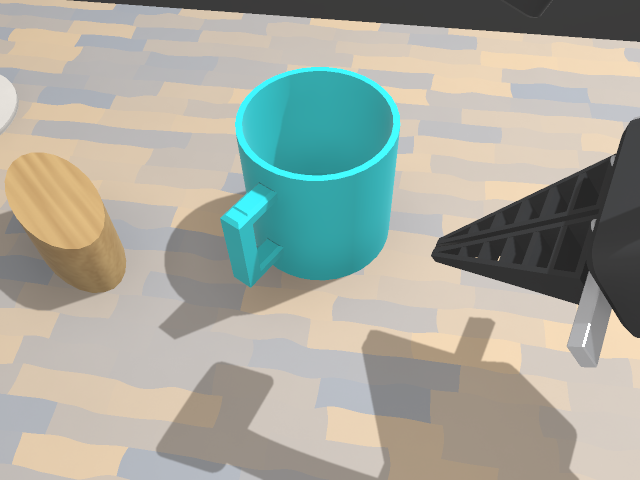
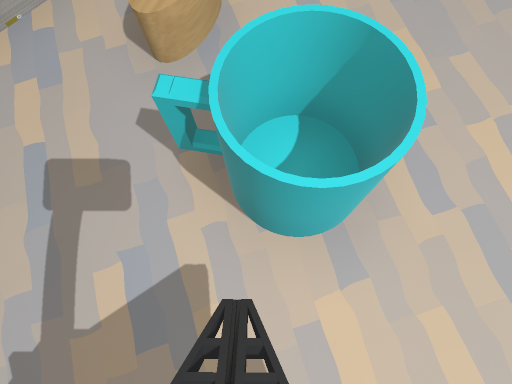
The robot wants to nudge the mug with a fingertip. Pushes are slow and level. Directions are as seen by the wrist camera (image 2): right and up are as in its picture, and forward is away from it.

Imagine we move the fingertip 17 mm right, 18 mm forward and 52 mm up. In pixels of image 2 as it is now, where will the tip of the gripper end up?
(279, 169)

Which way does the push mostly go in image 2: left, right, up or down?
up

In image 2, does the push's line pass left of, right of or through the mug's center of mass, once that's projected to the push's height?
Through it

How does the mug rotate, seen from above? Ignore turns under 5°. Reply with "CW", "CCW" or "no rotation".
no rotation

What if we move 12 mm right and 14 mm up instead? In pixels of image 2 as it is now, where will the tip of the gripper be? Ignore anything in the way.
(268, 266)

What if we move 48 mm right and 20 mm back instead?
(384, 323)

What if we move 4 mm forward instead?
(237, 299)

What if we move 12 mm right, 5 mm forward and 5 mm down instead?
(269, 310)
